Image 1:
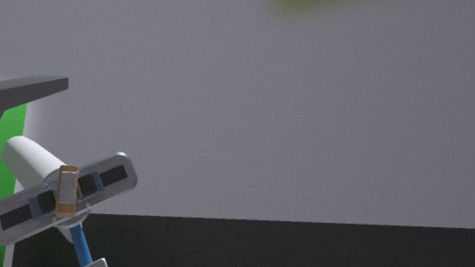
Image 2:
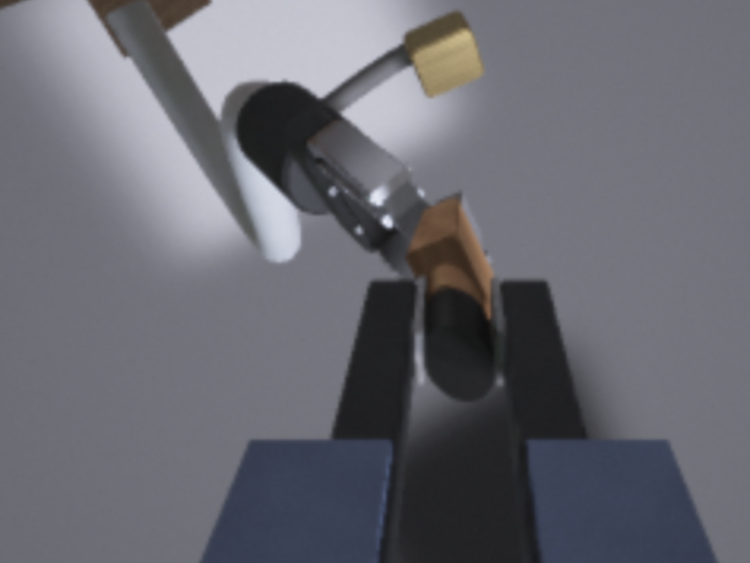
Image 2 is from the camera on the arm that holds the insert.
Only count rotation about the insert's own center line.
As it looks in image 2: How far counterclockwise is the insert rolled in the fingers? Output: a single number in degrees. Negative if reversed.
24

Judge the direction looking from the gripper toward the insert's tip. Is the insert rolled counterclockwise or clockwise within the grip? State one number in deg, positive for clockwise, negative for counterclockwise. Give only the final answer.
-24

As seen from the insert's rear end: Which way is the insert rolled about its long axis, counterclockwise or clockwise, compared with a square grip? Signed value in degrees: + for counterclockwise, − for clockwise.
24
